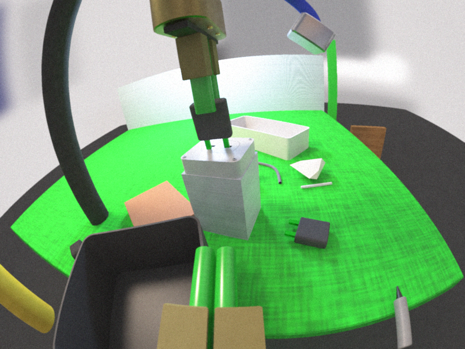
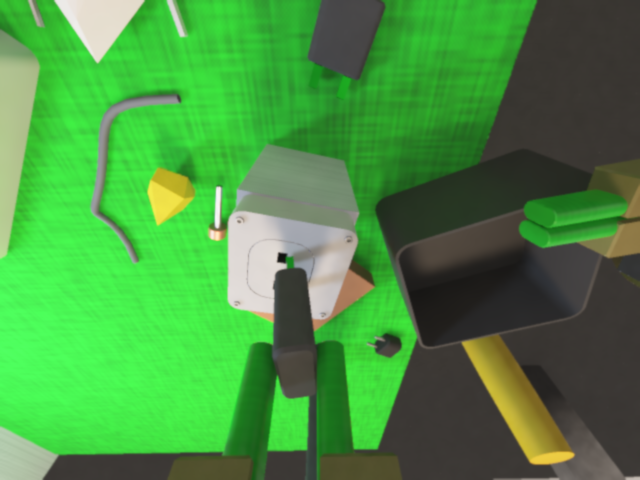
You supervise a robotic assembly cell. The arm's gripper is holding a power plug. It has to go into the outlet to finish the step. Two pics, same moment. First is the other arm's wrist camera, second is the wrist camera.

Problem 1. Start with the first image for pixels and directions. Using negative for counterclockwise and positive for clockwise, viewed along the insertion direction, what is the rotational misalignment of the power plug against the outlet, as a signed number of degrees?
-14°

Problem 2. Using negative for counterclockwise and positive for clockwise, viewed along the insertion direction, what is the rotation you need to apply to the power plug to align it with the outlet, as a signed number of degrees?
+14°

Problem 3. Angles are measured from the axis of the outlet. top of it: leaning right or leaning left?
left

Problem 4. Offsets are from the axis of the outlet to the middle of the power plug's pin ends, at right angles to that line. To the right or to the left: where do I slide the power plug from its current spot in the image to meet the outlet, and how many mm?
To the right, 3.0 mm

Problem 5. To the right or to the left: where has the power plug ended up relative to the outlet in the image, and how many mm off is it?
To the left, 3.0 mm

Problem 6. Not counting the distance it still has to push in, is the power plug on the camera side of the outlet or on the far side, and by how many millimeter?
On the camera side, 6.5 mm.

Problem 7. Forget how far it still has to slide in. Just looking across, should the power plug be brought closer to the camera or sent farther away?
farther away

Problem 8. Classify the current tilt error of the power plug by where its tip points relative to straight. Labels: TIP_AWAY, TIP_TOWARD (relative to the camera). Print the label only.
TIP_AWAY

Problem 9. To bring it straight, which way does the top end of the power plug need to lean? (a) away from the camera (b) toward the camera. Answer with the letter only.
a

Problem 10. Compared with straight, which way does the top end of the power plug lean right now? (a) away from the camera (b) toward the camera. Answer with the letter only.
b
